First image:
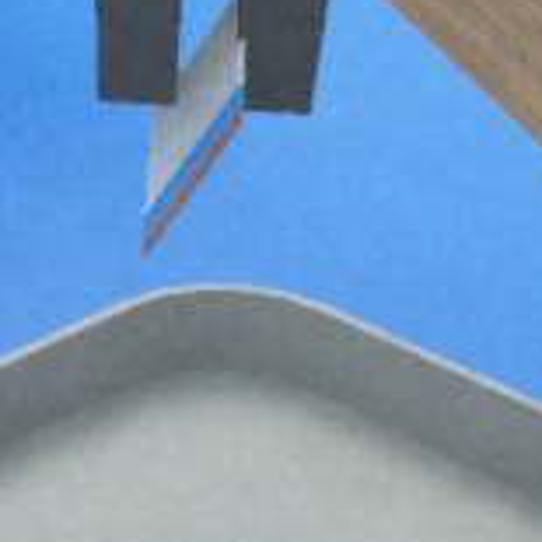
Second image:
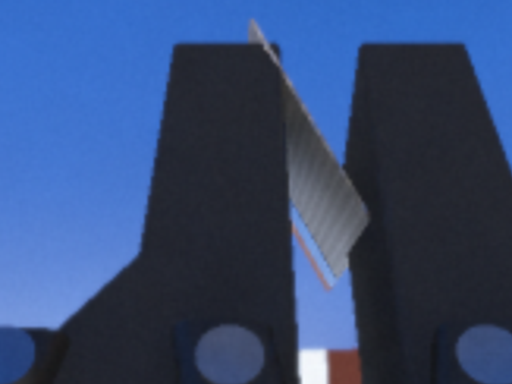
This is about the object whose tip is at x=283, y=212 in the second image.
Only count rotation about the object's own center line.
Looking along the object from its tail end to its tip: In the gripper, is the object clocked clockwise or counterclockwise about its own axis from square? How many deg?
28° counterclockwise
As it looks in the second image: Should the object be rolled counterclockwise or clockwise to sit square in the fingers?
clockwise
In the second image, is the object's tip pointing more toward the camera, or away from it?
away
